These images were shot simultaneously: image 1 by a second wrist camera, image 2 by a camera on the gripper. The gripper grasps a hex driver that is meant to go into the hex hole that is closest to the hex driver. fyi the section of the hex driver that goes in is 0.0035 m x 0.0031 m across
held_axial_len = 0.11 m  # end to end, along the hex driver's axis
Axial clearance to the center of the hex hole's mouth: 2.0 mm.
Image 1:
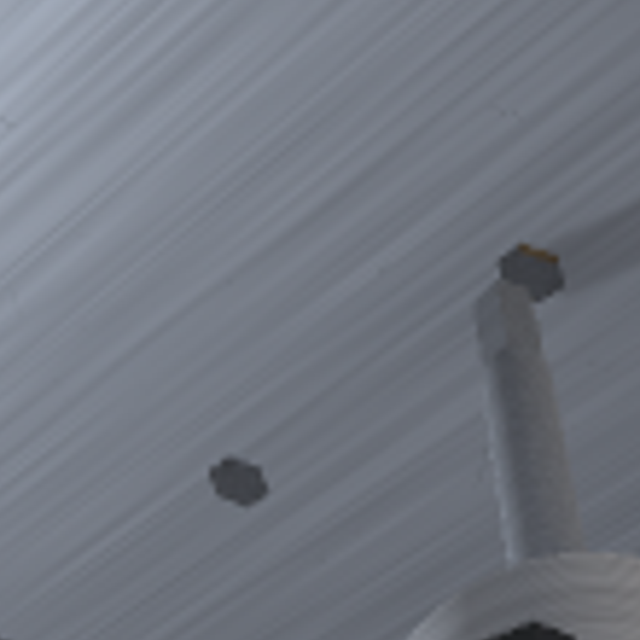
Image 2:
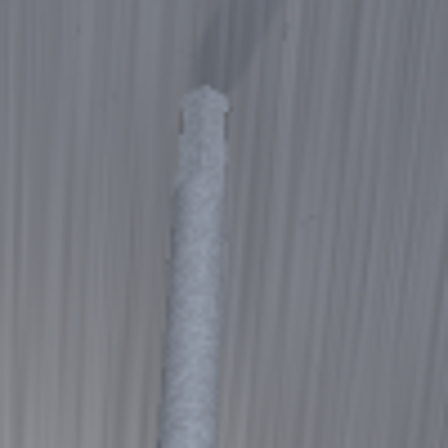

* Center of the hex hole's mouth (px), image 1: [531, 273]
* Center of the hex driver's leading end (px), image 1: [504, 309]
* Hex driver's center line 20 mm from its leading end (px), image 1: [530, 456]
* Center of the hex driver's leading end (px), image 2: [204, 106]
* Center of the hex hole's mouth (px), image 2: [204, 123]
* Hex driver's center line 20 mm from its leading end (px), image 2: [194, 298]
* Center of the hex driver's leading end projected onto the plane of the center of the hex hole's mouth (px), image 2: [204, 101]
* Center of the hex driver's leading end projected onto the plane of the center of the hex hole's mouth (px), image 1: [512, 287]
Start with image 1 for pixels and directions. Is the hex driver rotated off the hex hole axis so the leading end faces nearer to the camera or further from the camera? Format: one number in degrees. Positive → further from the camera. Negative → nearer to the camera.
21
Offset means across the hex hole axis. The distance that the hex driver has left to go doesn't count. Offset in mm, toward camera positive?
-1.3 mm
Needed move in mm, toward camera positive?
1.3 mm
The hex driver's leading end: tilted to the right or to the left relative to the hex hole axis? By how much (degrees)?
11° left
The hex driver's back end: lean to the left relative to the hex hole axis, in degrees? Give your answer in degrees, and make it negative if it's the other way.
-11
